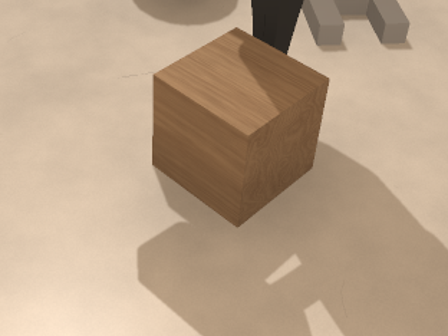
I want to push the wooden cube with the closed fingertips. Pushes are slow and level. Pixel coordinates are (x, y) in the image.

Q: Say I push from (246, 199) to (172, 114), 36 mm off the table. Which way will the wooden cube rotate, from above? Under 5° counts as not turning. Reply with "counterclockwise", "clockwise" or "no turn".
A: clockwise
